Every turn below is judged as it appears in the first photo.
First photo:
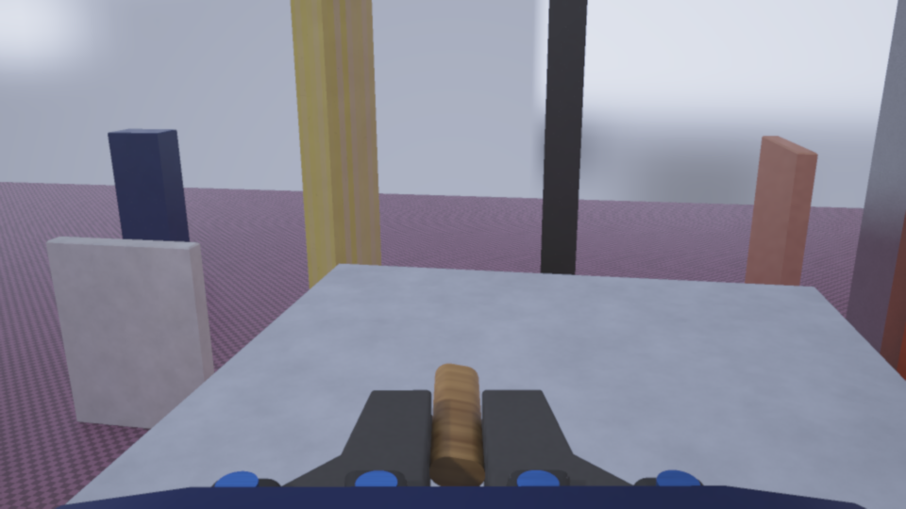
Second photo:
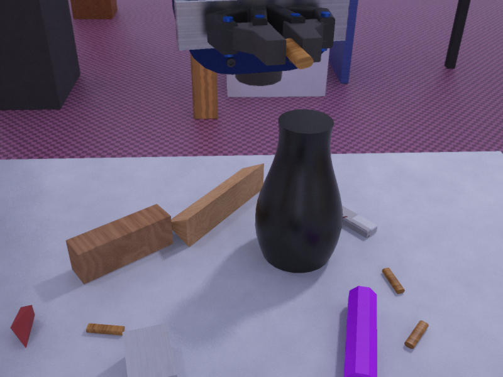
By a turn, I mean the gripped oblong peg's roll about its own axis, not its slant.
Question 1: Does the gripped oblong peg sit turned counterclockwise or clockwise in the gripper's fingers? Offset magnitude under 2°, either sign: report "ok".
Clockwise
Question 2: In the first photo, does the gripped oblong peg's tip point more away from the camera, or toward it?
Away
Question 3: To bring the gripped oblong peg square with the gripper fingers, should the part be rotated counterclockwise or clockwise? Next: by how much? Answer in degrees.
11° counterclockwise
